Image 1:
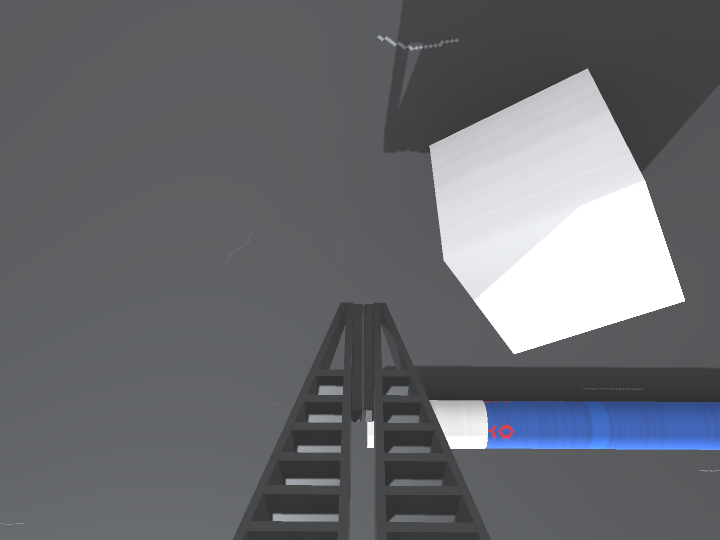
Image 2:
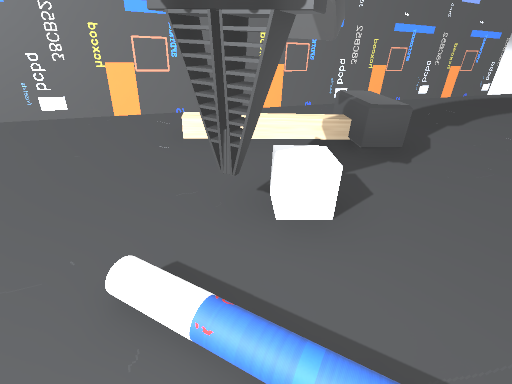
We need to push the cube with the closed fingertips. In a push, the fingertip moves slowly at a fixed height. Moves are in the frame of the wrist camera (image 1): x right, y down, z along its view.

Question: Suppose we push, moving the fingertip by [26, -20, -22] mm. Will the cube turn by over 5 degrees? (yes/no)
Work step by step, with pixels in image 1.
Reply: The push goes from [363, 310] to [498, 214].
In image 1, it goes mostly right.
The center of mass is at [549, 218]. Projected to the push's height, it's at [554, 235].
The push's line passes above the center of mass.
Pushing right, above the center of mass, turns it clockwise.
Answer: yes

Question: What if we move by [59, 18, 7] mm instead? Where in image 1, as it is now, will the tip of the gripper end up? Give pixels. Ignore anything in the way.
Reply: [606, 384]

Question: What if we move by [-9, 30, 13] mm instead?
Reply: [327, 424]

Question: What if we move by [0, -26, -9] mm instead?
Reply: [363, 193]

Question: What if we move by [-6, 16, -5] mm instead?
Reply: [335, 382]

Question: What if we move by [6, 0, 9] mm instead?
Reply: [386, 307]
